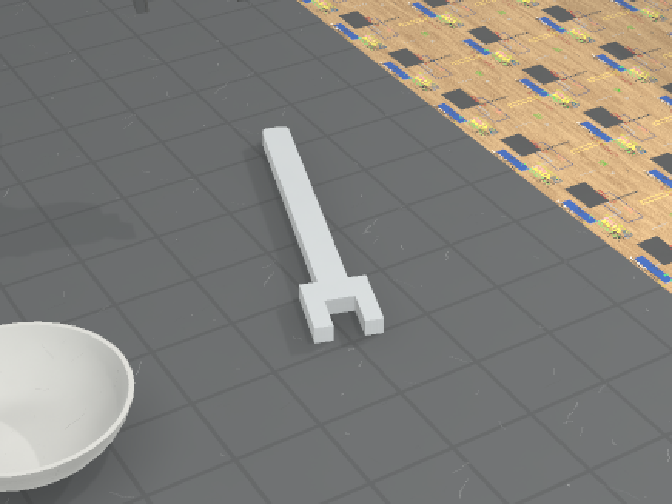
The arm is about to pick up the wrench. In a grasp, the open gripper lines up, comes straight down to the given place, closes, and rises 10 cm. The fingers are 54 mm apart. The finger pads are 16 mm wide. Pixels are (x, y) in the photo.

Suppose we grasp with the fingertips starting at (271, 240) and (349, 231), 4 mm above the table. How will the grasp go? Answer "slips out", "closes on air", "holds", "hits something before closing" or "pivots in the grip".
holds
